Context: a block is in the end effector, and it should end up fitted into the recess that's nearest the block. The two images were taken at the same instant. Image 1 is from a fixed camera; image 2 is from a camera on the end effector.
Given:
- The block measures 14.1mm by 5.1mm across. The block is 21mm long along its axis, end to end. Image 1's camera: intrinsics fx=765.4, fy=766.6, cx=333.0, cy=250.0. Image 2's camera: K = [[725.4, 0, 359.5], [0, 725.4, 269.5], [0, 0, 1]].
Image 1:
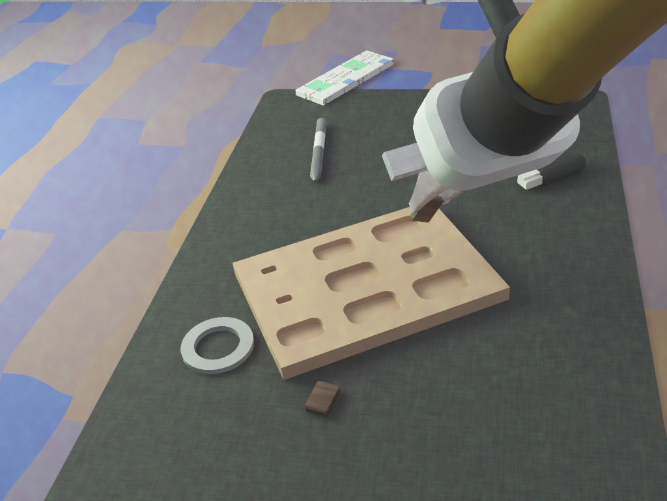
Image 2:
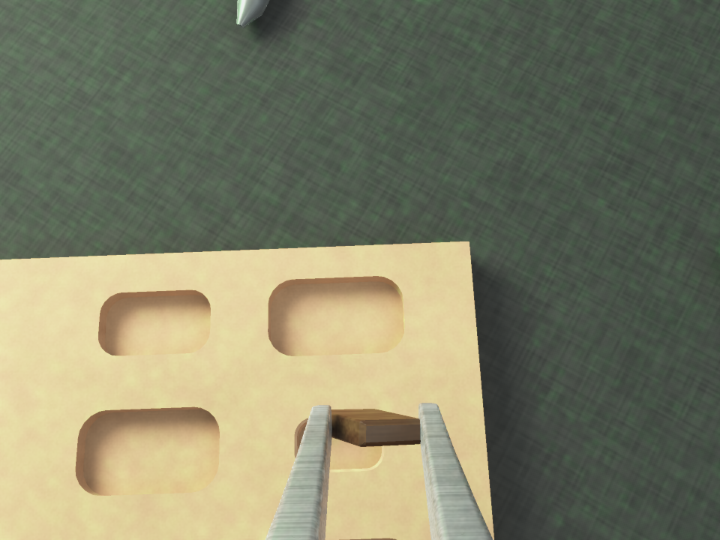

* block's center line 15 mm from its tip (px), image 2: (377, 429)
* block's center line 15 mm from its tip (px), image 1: (429, 203)
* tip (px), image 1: (418, 219)
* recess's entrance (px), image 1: (418, 254)
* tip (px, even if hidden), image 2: (345, 420)
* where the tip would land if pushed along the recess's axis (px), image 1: (419, 250)
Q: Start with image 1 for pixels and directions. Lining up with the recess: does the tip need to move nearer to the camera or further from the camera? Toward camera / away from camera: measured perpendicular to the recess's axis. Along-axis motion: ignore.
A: nearer
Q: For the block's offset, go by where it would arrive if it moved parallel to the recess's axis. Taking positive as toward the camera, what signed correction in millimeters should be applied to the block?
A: +4.0 mm
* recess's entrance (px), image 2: (339, 443)
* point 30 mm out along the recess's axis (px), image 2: (332, 433)
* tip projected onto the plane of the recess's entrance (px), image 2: (350, 431)
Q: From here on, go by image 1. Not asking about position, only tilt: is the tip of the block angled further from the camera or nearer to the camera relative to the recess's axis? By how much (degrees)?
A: 0°
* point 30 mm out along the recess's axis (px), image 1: (416, 219)
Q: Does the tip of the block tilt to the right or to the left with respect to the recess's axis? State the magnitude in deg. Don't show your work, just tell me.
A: 31° left
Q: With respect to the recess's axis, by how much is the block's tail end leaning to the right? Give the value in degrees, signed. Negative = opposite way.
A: 31
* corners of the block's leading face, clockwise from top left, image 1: (410, 216), (425, 218), (427, 222), (412, 220)
